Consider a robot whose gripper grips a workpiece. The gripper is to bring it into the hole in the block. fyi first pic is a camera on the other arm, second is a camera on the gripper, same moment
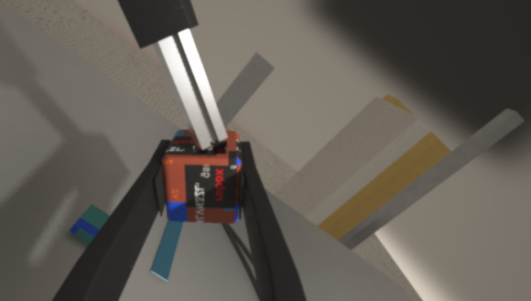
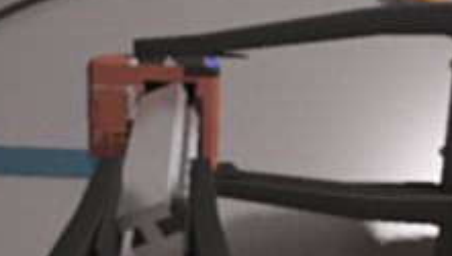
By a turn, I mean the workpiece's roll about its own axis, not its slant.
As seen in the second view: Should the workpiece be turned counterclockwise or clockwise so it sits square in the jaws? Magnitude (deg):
Clockwise, 25°
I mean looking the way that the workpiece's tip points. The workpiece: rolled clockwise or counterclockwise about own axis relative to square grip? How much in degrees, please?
Counterclockwise, 25°
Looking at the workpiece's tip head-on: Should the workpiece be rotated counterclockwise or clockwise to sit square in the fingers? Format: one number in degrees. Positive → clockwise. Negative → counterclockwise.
-25
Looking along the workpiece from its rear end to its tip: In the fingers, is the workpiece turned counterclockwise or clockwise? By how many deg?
Counterclockwise, 25°
